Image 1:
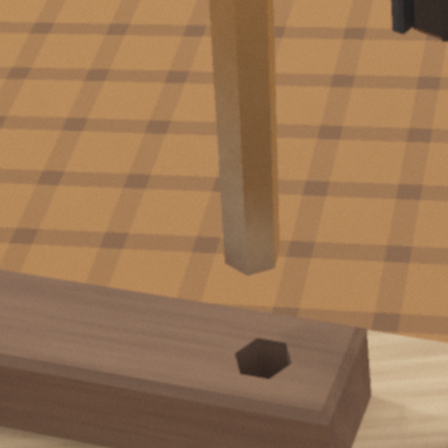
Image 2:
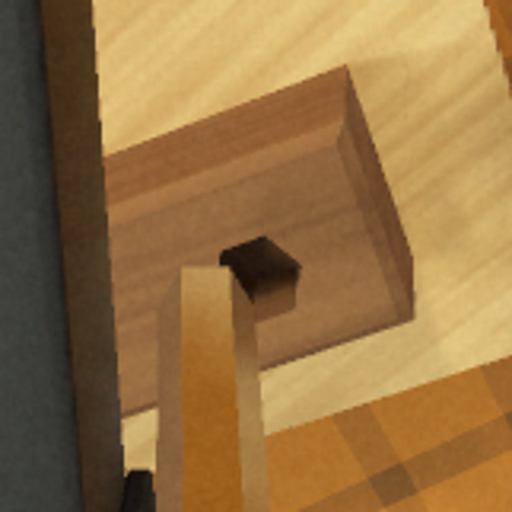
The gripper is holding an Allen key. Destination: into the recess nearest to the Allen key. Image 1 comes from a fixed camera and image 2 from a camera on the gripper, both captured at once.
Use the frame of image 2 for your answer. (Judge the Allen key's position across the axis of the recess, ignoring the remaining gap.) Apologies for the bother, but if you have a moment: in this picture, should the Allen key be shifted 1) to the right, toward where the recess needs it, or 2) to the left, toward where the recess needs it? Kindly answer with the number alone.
1

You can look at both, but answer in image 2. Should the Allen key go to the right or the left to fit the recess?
It should go to the right.

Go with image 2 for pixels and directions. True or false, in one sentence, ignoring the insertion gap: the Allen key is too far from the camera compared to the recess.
False, it is not too far from the camera.

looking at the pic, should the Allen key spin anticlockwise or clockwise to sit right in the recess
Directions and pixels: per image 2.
anticlockwise

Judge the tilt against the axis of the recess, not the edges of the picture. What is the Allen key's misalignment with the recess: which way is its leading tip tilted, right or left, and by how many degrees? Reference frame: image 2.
Left, 4.8 degrees
